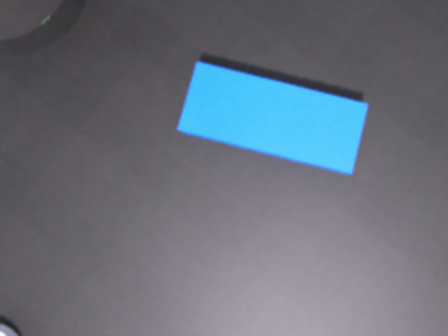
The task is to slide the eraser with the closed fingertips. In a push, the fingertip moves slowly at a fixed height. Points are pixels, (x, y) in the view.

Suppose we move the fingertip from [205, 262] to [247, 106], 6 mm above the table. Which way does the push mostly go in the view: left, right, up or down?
up

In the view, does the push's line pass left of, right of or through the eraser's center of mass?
Left of it

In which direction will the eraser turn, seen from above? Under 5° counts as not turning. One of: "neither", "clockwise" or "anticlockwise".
clockwise
